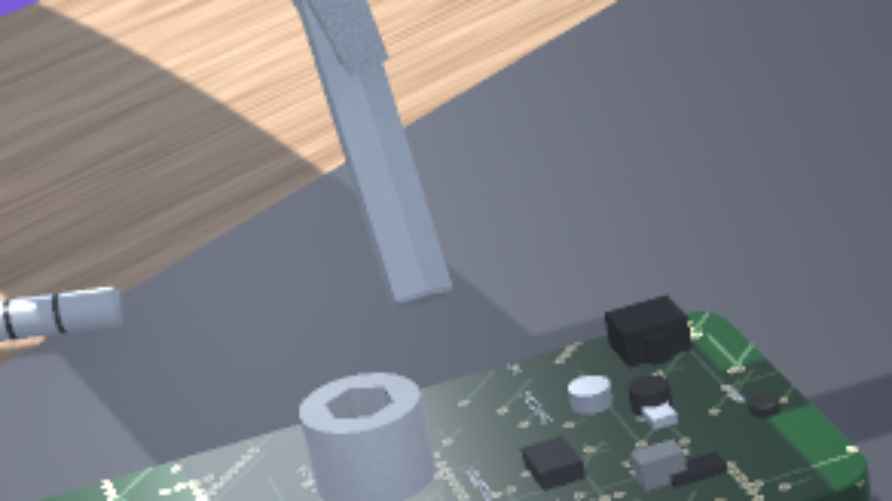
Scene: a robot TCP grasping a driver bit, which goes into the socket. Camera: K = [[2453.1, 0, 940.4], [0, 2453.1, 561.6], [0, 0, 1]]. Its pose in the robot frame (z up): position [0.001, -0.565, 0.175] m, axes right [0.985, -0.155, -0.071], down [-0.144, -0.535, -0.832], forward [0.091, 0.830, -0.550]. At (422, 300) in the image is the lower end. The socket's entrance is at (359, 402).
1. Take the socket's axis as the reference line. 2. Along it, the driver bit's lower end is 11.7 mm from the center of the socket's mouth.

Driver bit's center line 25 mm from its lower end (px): (365, 118)
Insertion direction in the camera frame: [0.07, 0.83, 0.55]
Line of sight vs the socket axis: 62 deg
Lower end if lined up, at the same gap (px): (341, 324)
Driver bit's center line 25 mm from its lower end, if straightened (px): (385, 123)
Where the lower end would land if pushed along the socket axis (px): (439, 377)

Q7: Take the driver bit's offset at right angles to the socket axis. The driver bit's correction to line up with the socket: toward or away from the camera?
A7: Toward

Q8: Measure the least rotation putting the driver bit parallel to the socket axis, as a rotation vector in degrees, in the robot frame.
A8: [33, 9, 0]

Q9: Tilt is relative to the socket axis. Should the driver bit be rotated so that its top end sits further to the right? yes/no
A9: yes

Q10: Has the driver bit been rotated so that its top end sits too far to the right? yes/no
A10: no

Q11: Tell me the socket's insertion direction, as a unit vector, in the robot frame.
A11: [0.00, 0.00, -1.00]

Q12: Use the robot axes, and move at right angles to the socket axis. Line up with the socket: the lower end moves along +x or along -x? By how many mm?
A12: -x, 10 mm

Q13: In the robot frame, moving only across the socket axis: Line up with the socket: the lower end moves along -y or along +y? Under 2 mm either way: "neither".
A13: -y

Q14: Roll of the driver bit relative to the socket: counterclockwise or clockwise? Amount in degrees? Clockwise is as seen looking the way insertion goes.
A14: 0 deg

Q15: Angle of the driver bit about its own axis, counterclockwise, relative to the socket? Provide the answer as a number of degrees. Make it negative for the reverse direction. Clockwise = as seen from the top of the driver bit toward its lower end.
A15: 0

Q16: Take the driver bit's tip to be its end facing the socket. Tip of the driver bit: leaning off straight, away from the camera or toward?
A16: Toward

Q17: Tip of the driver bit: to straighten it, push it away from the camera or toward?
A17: Away
